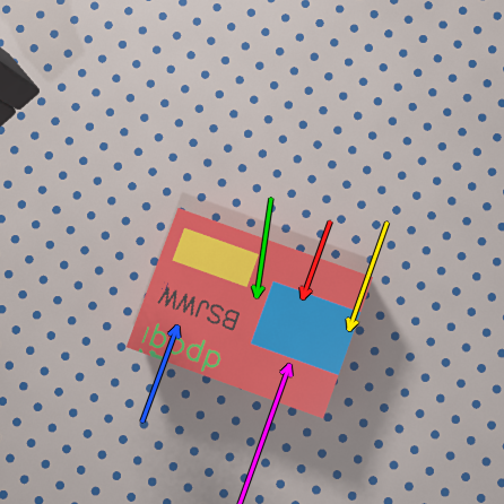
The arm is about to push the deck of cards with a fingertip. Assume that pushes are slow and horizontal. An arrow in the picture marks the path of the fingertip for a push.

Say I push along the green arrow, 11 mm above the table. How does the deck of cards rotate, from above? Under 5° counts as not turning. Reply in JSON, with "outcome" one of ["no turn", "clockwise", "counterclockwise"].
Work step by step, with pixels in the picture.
The push goes from (270, 199) to (256, 296).
In the picture, it goes mostly down.
The center of mass is at (253, 311).
The push's line passes through the center of mass.
Pushing down, through the center of mass, slides it with almost no turn.
Answer: {"outcome": "no turn"}
